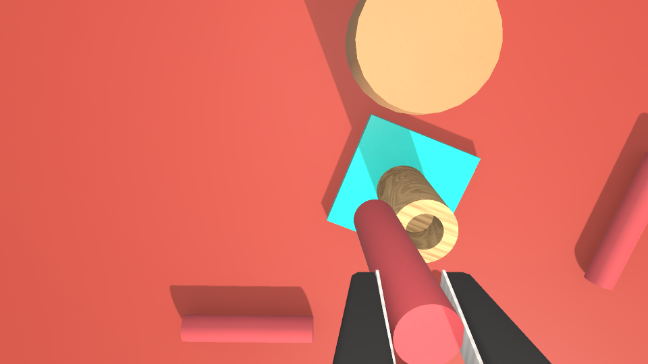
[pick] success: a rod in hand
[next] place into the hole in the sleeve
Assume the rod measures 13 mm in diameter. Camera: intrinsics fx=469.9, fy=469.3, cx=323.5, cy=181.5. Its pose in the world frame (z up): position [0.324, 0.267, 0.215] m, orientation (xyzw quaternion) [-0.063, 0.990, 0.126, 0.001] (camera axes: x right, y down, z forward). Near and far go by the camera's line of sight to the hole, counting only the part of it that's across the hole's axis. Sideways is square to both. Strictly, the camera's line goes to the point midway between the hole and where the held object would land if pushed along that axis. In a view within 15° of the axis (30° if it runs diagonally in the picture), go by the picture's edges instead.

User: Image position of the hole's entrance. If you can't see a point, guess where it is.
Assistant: (424, 231)
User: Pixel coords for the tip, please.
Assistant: (374, 219)
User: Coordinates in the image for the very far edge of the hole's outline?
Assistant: (431, 248)
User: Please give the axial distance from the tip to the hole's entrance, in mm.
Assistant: 16
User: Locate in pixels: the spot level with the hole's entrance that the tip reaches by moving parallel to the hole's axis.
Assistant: (370, 204)
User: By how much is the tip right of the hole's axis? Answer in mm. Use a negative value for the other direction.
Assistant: -14
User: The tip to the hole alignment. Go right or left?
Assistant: Right
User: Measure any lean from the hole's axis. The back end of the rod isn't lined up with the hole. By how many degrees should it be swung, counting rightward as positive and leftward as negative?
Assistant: -3.5°
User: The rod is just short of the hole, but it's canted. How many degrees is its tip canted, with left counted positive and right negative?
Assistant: +3.5°
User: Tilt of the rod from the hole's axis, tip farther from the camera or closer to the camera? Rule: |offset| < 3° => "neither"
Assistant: neither
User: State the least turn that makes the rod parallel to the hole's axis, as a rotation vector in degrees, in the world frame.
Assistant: [0, 4, 0]
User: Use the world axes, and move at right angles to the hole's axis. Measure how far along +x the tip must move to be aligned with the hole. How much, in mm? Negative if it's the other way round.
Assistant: -20
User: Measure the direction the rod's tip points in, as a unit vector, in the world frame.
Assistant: [0.07, 0.01, -1.00]
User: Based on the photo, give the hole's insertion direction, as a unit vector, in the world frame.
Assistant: [0.00, 0.00, -1.00]
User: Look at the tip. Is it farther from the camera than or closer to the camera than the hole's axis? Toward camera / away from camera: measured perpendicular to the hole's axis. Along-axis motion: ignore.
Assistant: Closer
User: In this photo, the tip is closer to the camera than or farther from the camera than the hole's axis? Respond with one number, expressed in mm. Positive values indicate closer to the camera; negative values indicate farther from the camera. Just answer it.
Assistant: 17
